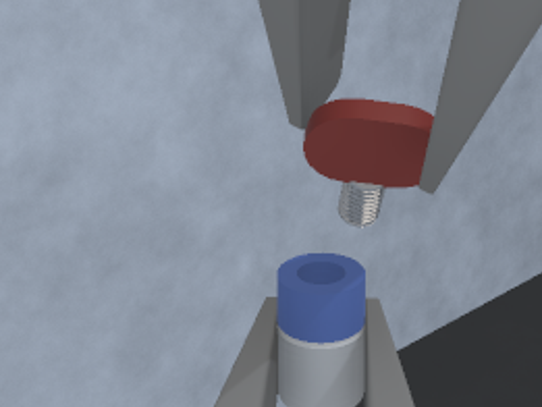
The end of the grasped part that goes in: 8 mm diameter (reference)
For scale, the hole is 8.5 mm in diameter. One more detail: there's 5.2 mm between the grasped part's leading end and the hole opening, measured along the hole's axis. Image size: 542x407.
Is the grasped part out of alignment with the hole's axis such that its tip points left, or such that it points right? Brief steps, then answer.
Tip at (358, 210)
20 mm back along its center line: (374, 141)
If it were straight, that would be at (359, 108)
The difference has a component of 14.6 px right
At about 5.67 px/mm, that's 14.6 / 5.67 = 2.6 mm
Its rear end leans asin(2.6 / 20) = 7° that way, so its tip points left
So: Left
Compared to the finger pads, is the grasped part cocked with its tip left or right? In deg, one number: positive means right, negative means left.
0
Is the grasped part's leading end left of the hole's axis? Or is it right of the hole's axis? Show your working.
Tip at (358, 210), hole at (321, 272)
Gap along the axis ≈ 5.2 mm
Pushed straight in, it lands at (357, 236)
Its miss has a component of 36.3 px right
Scale that way ≈ 5.54 px/mm
Offset = 36.3 / 5.54 = 6.6 mm
So: Right
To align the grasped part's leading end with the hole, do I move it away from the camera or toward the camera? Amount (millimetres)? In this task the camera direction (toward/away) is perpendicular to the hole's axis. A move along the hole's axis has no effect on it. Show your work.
Tip at (358, 210), hole at (321, 272)
Gap along the axis ≈ 5.2 mm
Pushed straight in, it lands at (357, 236)
Its miss has a component of 36.2 px away from the camera
Scale that way ≈ 2.49 px/mm
Offset = 36.2 / 2.49 = 14.5 mm
So: 14.5 mm toward
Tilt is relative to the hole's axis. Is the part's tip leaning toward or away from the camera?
It's leaning away from the camera.
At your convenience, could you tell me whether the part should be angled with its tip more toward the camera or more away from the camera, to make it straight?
Toward
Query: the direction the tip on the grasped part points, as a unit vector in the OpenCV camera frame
[-0.13, 0.71, 0.69]
